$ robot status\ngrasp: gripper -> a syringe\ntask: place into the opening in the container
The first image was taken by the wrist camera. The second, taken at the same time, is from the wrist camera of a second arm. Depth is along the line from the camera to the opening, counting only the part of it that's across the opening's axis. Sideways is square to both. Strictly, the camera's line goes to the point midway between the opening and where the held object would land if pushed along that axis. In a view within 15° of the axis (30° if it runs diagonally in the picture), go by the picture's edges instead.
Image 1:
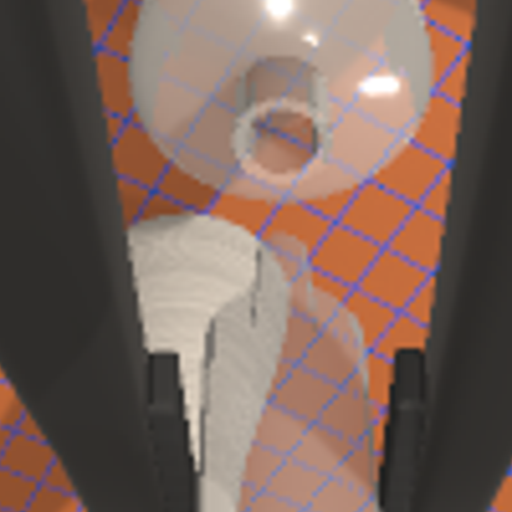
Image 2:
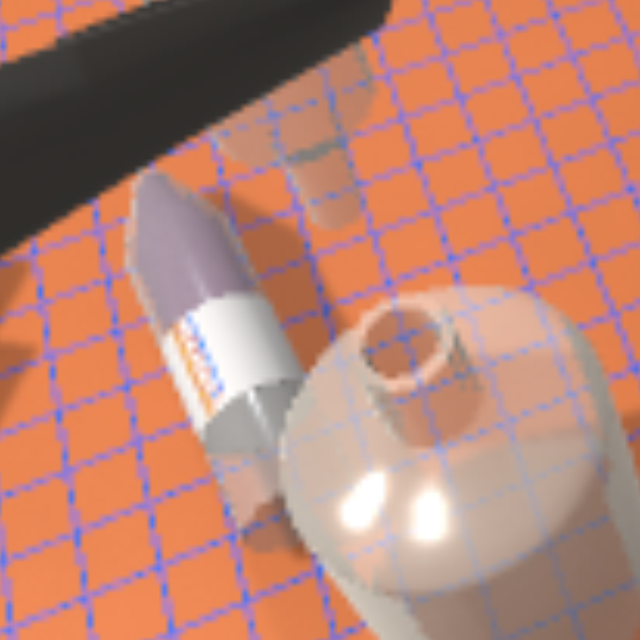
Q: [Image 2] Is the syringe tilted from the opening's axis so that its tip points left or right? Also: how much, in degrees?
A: left, 2°

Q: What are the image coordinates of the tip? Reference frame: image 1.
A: [281, 253]

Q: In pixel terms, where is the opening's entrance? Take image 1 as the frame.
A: [282, 141]

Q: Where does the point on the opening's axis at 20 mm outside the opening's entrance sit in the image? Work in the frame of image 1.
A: [284, 223]

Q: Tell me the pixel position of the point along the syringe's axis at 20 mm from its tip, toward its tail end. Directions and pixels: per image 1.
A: [285, 377]

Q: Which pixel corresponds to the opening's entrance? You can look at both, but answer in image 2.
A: [401, 341]

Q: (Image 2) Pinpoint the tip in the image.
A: [336, 208]

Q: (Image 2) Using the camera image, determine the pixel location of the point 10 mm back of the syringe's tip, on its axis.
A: [309, 142]

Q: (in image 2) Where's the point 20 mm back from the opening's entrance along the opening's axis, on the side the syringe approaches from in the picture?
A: [349, 242]

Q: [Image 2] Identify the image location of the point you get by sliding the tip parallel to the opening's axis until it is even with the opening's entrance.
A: [404, 341]

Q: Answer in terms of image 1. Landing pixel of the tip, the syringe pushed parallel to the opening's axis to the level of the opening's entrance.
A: [280, 143]

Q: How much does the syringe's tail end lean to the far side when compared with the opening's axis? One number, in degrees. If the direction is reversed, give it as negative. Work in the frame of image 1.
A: 3
